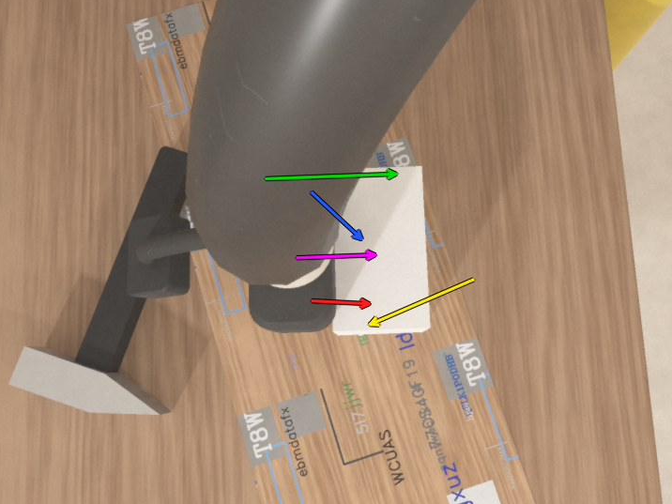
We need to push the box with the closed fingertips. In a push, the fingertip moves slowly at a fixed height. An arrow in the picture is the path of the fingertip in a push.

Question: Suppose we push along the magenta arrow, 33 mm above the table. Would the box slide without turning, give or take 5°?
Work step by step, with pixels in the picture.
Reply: The push goes from [297, 257] to [374, 254].
In the picture, it goes mostly right.
The center of mass is at [377, 255].
The push's line passes through the center of mass.
Pushing right, through the center of mass, slides it with almost no turn.
Answer: Yes.
